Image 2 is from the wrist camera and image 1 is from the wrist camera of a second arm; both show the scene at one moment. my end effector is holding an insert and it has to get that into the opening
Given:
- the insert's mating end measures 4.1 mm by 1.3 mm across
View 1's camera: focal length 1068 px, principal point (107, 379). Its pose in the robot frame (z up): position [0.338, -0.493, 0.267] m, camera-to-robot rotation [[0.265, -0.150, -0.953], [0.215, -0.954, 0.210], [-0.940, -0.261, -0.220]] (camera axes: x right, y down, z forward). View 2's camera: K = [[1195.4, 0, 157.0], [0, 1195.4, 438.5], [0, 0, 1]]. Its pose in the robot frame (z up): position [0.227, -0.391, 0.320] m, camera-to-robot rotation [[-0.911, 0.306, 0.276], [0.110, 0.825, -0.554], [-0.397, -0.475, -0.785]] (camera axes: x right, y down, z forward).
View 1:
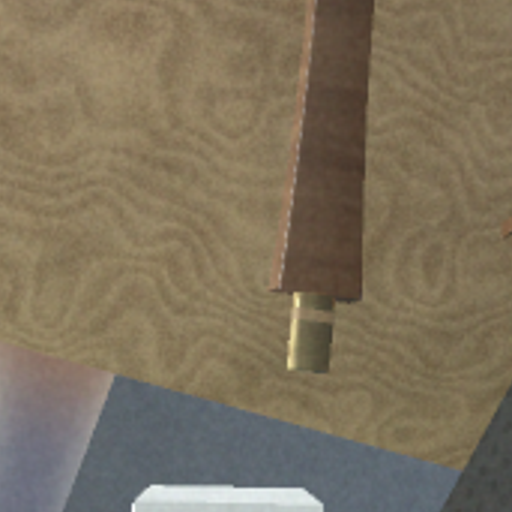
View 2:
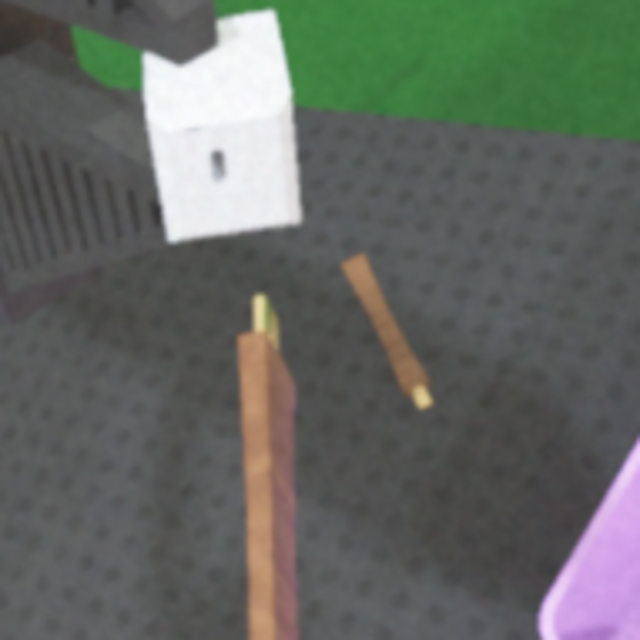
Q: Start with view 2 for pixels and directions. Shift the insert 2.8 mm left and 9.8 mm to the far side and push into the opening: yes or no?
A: No. That move goes the wrong way. Swing the insert's back end 4.5° right and 4.7° to the near side, pivoting on its tip. Twist it 15.0° clockwise, as seen from its back end. Move the insert 2.8 mm left and 9.8 mm to the near side. Then guide it straight in.
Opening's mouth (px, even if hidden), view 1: (205, 490)
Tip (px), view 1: (308, 371)
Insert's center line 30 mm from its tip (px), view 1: (335, 61)
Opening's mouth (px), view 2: (218, 167)
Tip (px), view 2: (265, 309)
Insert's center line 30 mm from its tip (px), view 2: (272, 558)
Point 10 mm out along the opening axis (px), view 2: (225, 225)
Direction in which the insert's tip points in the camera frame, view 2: [0.04, -0.77, 0.63]
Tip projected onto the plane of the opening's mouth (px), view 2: (255, 241)
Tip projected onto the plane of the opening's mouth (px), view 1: (309, 494)

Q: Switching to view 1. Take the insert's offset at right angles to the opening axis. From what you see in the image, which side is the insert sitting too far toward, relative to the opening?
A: The right

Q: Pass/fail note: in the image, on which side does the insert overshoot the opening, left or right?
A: Right
